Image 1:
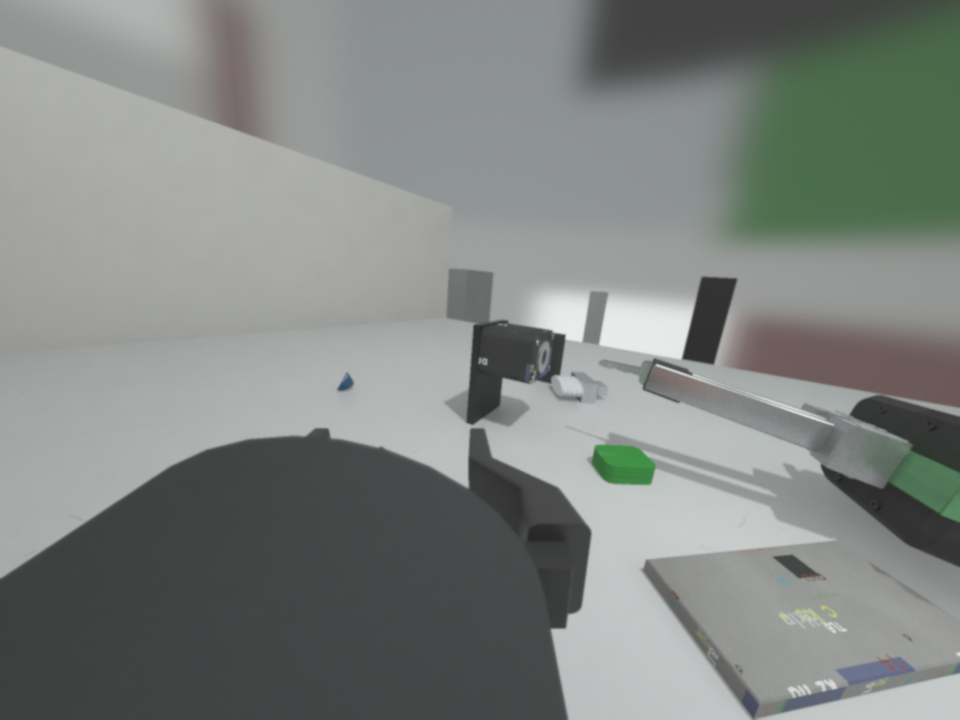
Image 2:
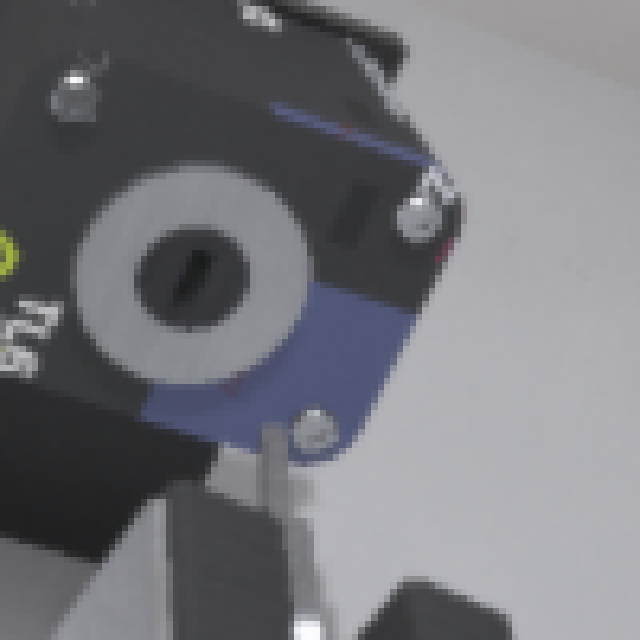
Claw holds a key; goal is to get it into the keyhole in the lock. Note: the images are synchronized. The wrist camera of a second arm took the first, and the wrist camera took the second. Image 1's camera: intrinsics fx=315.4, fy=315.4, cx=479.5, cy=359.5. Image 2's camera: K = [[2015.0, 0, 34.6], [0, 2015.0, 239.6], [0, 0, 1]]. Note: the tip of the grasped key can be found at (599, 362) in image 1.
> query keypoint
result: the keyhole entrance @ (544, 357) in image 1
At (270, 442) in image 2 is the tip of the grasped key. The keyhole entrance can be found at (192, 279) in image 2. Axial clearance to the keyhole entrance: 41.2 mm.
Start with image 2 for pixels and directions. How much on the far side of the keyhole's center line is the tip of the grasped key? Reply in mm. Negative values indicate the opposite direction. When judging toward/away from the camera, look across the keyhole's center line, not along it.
-2.6

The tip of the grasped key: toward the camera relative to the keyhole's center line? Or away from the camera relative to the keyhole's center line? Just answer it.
toward

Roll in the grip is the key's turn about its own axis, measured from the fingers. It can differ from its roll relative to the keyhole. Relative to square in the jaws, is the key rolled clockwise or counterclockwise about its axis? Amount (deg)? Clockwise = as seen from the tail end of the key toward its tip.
Can't tell exactly from this view: probably between 17° counterclockwise and 46° counterclockwise. I'd look again from closer, or from another side.

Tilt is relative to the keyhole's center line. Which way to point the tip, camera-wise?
Toward the camera.

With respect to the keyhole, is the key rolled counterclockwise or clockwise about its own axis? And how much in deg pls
Hard to tell from this view: probably between 1° clockwise and 28° counterclockwise. A closer look or another angle would help.
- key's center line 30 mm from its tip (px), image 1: (643, 372)
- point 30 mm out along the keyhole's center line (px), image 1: (582, 364)
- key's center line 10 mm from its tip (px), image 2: (273, 496)
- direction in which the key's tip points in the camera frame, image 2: [0.08, -0.35, 0.93]
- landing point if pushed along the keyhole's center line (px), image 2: (206, 252)
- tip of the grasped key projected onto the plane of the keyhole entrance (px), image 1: (544, 353)

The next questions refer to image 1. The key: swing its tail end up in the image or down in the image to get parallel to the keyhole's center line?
up

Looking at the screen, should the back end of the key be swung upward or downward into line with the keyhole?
upward
